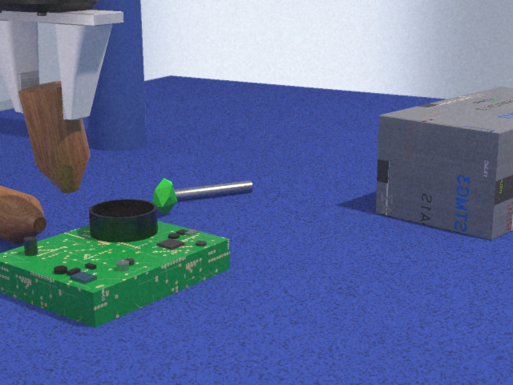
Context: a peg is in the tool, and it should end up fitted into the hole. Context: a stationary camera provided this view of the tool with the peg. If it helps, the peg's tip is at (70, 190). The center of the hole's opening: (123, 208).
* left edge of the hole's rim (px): (91, 209)
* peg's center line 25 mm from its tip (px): (60, 148)
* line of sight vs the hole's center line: 74°
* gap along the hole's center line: 8.6 mm
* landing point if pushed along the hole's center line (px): (71, 205)
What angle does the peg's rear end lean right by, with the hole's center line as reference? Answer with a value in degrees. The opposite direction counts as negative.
-9
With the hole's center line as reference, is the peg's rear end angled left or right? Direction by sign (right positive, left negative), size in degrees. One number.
-9
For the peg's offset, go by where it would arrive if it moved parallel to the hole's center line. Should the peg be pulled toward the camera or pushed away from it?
pulled
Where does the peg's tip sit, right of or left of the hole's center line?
left
